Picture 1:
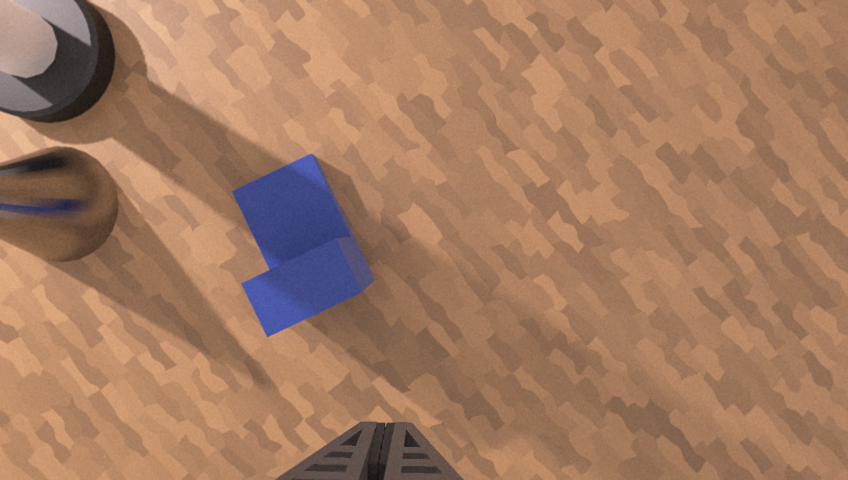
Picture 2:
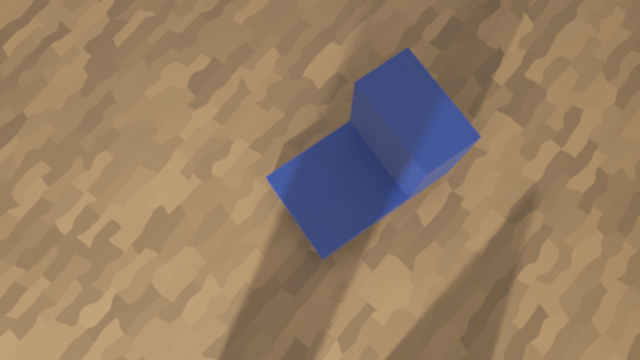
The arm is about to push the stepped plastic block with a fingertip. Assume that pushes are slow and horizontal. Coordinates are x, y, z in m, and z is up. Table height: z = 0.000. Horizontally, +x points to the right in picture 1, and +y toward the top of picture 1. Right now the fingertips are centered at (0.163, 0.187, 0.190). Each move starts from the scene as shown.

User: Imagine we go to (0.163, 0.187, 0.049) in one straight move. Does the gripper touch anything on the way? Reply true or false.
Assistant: false

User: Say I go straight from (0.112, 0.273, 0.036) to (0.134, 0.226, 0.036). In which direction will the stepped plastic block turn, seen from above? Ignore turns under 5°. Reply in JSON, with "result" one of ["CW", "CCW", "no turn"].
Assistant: {"result": "CW"}

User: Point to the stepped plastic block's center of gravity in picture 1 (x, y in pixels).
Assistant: (309, 261)

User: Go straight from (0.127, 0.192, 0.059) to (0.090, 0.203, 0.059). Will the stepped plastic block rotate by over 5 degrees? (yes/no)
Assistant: yes

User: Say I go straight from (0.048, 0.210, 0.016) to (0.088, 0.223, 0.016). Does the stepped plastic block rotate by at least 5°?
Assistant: No.

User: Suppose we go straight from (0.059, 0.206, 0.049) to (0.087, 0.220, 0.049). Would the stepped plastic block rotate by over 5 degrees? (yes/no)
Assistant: no

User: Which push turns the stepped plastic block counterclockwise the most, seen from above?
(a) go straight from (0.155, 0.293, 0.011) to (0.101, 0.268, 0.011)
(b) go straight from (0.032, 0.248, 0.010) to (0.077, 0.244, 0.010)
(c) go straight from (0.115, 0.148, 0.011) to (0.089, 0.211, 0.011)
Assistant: (a)
